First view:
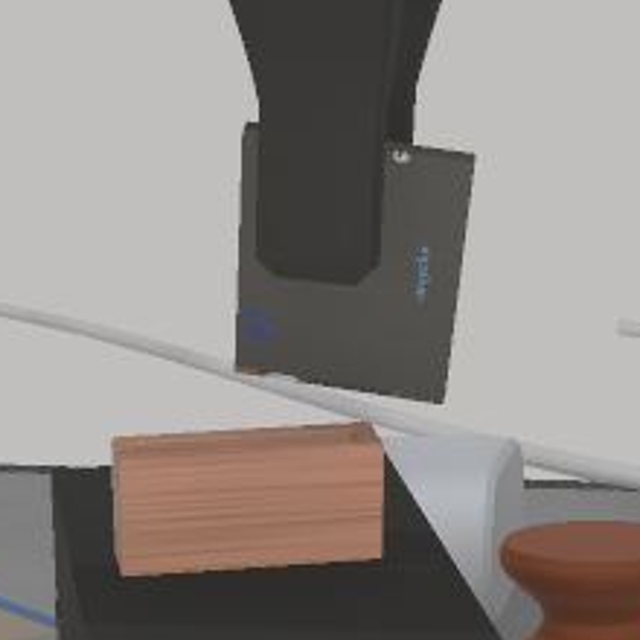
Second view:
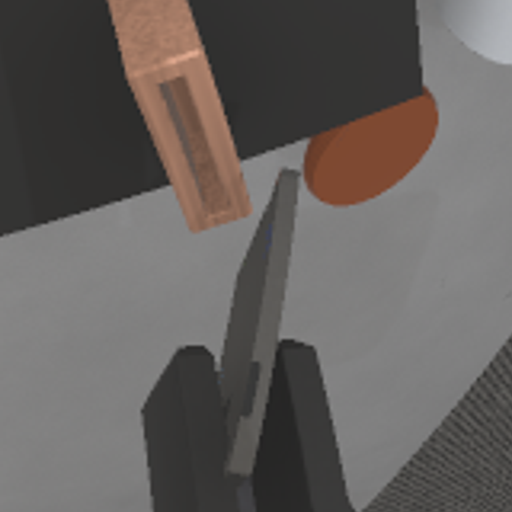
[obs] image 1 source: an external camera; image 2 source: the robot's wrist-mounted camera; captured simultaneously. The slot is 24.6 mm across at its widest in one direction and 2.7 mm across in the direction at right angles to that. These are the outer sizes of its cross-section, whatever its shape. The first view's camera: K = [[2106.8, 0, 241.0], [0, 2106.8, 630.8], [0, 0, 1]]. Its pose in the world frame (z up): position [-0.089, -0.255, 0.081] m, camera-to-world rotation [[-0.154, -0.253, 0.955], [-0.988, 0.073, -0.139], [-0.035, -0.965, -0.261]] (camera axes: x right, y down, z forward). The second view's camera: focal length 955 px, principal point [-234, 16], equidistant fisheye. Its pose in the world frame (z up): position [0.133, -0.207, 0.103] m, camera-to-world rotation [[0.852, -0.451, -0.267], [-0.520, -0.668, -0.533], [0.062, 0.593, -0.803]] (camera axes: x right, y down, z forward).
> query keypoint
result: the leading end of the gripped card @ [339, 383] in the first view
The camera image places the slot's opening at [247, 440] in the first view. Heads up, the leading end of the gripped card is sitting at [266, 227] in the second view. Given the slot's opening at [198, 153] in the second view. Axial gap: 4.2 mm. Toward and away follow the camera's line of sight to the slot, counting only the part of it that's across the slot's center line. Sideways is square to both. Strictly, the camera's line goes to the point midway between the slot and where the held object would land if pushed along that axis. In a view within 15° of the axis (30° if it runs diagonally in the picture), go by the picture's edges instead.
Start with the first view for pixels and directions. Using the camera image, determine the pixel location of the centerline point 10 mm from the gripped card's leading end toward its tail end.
[345, 313]
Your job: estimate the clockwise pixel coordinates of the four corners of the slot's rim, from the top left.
[136, 442], [352, 429], [357, 437], [139, 450]
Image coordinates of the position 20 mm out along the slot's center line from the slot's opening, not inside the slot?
[246, 264]
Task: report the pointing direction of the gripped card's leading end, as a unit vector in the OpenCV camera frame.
[-0.03, 0.69, 0.72]
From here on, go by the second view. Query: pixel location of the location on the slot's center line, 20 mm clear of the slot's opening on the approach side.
[237, 316]
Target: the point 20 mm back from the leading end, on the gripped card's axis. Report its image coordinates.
[237, 393]
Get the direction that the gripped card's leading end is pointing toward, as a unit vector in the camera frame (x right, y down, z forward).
[0.40, -0.73, 0.56]
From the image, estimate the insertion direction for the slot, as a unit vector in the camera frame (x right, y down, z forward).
[0.09, -0.67, 0.74]
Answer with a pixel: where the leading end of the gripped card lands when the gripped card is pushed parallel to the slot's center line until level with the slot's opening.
[258, 197]
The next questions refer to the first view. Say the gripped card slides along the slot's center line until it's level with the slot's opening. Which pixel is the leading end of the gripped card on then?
[339, 419]
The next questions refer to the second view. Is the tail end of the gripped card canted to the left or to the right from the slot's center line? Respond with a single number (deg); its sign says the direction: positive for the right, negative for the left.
-21
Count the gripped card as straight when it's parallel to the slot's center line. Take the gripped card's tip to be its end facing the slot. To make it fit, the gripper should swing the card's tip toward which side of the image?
Left
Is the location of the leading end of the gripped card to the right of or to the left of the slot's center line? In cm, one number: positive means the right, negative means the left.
0.52
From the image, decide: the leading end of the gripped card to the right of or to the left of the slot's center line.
Right
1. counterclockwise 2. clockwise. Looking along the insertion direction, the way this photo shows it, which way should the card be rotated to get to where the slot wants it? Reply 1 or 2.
1
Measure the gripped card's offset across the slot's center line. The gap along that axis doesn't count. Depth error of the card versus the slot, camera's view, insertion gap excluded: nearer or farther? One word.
farther
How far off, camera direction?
11.4 mm too far from the camera.
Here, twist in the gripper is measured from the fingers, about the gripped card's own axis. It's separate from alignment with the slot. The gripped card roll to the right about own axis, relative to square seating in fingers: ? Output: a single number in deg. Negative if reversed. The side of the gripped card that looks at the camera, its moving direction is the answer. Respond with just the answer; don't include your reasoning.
-9
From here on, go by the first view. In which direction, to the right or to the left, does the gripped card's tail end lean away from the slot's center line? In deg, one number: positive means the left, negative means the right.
-2
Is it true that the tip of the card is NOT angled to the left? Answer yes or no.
no
